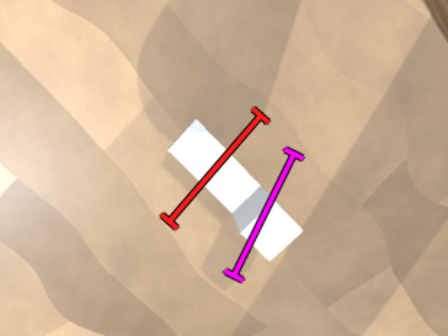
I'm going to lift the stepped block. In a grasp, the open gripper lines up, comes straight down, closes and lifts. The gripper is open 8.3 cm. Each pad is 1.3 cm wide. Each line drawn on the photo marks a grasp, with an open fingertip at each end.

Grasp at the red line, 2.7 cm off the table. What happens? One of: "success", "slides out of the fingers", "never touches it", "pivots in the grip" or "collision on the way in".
never touches it
